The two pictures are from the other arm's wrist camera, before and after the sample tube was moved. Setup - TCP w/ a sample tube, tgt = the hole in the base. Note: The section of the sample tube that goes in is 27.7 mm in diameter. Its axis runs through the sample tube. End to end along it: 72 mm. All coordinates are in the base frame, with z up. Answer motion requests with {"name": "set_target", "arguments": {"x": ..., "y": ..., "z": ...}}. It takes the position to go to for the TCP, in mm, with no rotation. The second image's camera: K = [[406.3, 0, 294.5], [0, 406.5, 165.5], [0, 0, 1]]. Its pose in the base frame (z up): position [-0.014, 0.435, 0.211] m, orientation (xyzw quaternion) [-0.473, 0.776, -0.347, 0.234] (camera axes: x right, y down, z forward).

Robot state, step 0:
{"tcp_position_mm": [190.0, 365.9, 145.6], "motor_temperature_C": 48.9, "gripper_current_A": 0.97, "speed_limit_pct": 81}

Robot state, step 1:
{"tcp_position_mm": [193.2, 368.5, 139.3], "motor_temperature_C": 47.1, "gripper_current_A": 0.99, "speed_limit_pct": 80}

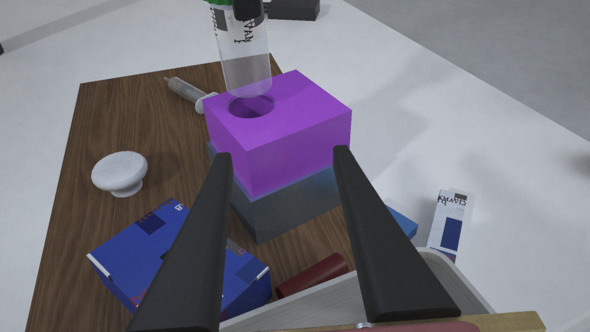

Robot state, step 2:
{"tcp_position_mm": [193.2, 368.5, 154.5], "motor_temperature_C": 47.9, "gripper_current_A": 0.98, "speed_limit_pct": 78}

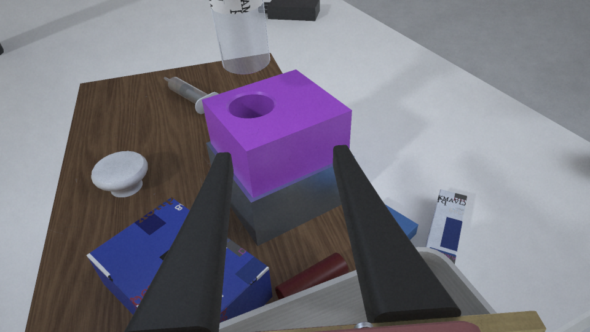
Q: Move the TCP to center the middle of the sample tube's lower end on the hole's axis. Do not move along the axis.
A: {"name": "set_target", "arguments": {"x": 193.0, "y": 368.9, "z": 154.5}}
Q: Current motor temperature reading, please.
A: 47.9 C
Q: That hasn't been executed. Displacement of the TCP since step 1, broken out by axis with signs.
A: [0.0, 0.0, 15.2]
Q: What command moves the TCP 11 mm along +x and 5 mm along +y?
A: {"name": "set_target", "arguments": {"x": 204.2, "y": 373.5, "z": 154.5}}
